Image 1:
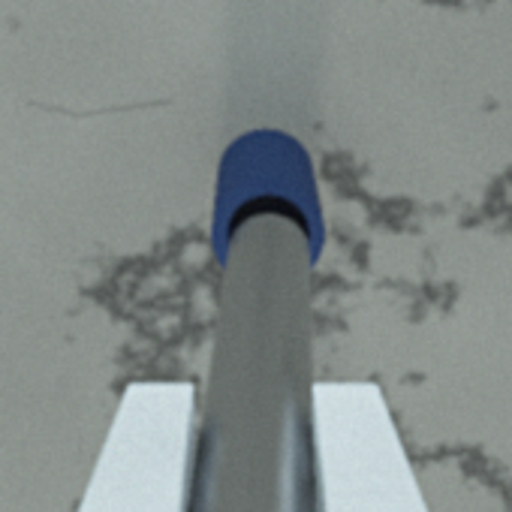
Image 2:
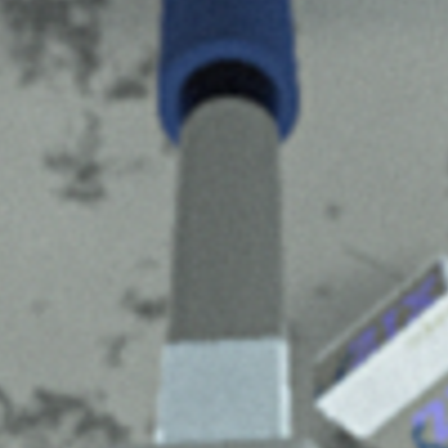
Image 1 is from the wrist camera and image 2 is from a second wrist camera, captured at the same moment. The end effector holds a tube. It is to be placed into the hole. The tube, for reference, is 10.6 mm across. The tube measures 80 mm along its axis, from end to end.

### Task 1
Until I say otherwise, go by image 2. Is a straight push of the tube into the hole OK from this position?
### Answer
Yes. It's lined up and straight, so guide it straight in.
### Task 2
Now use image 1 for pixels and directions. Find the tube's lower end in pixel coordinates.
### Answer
[268, 253]
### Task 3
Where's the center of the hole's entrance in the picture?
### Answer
[268, 234]
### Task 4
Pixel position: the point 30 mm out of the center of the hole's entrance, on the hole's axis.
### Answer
[271, 309]
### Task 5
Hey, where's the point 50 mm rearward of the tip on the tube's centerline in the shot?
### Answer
[257, 421]
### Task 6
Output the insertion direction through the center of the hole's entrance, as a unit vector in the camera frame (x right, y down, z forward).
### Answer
[0.00, -0.45, 0.89]
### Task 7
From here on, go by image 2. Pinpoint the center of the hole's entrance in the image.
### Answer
[228, 104]
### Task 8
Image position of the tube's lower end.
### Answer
[229, 143]
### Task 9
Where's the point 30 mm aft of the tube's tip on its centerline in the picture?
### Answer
[226, 300]
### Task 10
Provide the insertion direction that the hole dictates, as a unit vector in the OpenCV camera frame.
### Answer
[-0.02, -0.58, 0.82]
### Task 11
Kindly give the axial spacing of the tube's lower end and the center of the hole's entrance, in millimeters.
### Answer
8 mm
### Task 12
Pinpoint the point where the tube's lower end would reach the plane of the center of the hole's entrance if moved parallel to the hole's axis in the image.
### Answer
[228, 104]
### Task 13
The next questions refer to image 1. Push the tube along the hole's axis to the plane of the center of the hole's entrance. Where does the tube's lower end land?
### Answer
[268, 234]
